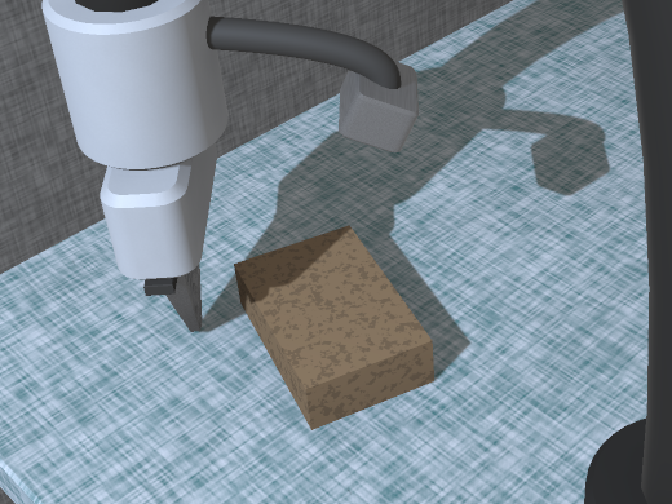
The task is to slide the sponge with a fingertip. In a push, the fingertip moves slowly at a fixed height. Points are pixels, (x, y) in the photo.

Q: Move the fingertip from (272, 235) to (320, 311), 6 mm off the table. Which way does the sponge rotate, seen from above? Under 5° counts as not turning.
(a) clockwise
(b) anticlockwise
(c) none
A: c
